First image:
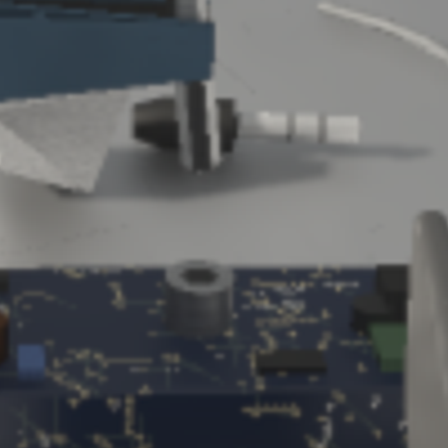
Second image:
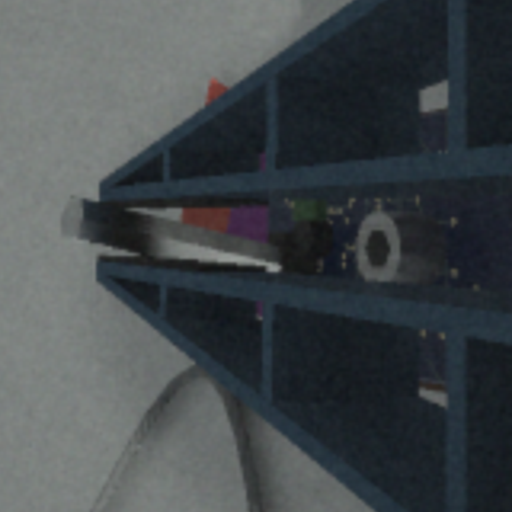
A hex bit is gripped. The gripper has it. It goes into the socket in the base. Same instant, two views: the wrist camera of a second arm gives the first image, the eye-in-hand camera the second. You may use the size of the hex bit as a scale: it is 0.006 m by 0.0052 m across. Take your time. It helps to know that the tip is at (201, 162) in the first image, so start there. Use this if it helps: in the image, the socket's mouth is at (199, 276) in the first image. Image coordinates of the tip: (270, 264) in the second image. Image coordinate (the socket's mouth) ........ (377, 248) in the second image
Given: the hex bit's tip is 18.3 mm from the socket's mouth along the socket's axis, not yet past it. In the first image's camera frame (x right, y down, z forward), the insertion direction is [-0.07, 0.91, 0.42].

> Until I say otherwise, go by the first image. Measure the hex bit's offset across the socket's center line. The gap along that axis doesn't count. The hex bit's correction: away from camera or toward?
Toward the camera.
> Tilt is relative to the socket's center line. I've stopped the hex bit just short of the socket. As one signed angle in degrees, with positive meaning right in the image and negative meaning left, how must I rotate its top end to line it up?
7.1°
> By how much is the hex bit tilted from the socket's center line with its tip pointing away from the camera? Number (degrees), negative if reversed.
10.9
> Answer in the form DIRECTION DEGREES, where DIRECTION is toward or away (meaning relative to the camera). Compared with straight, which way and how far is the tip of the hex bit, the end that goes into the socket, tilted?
away 10.9
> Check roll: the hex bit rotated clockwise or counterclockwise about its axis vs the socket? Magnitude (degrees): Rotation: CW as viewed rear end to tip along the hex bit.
Unclear from this view: probably between 6.0° clockwise and 22.0° counterclockwise. A closer look or another angle would help.
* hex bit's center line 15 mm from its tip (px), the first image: (193, 80)
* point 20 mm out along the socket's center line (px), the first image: (206, 159)
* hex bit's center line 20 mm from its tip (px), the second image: (151, 236)
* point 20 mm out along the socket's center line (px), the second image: (258, 245)
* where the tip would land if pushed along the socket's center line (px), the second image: (379, 266)
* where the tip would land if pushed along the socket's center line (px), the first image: (195, 268)
